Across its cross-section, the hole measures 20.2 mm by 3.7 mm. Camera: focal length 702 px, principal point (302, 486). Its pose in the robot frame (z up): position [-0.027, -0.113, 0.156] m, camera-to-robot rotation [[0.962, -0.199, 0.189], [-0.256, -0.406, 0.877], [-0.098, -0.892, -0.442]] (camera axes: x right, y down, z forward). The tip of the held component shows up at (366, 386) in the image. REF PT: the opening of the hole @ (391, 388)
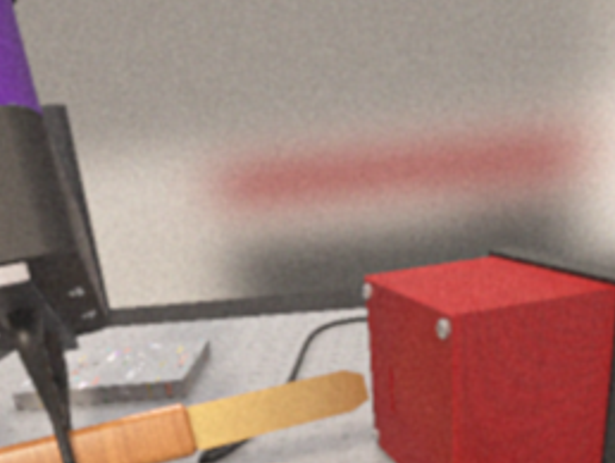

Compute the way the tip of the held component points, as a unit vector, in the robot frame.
[1.00, 0.00, 0.06]
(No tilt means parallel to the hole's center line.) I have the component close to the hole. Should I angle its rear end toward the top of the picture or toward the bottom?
Top
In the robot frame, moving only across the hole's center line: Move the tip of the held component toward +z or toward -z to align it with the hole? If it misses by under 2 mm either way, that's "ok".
ok
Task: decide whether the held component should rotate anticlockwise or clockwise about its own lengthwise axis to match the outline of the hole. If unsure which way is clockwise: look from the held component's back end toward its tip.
Clockwise
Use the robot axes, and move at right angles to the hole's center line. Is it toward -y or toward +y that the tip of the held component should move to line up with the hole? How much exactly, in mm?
11 mm -y
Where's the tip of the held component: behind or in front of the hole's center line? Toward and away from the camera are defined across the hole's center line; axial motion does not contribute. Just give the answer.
Behind
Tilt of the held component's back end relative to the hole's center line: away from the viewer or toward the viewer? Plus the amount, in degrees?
1° away
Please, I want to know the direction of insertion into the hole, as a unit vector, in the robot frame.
[1.00, 0.00, 0.00]
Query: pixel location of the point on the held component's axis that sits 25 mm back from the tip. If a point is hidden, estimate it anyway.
(309, 400)
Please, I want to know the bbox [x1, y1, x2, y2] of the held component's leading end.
[363, 373, 369, 399]
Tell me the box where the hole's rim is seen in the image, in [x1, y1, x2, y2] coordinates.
[389, 363, 394, 413]
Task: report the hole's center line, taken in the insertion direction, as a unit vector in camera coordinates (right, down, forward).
[0.96, -0.20, 0.19]
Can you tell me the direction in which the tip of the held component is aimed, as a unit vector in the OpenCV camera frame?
[0.95, -0.25, 0.17]
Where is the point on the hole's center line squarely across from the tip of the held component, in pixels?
(375, 391)
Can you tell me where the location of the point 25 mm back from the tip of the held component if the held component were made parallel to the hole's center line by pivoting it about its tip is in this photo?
(309, 396)
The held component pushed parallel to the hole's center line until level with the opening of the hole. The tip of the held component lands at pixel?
(382, 383)
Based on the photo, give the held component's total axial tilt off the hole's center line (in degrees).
3
